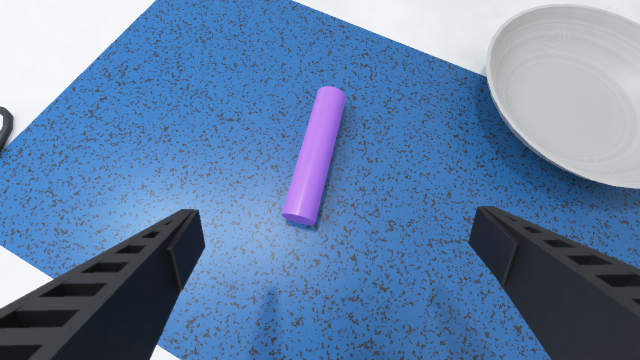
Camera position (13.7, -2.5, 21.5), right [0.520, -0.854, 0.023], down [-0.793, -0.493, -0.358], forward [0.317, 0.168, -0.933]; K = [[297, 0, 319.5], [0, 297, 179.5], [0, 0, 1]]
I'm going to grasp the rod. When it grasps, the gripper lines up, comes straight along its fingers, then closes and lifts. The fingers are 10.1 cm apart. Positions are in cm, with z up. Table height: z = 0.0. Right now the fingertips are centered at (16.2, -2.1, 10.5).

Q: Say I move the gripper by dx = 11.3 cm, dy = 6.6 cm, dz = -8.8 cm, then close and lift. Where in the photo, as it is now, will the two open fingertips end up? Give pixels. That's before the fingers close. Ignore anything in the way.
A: (267, 89) and (391, 89)

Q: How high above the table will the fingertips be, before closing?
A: 1.7 cm

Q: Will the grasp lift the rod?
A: Yes.
